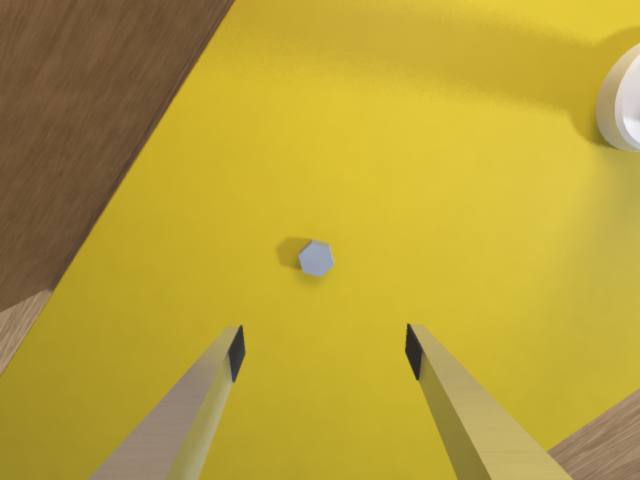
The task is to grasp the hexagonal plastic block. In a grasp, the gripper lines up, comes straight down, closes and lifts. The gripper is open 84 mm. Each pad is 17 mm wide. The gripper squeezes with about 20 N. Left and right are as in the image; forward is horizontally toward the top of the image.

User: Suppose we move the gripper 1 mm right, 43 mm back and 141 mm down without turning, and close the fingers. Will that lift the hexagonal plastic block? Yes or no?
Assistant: No
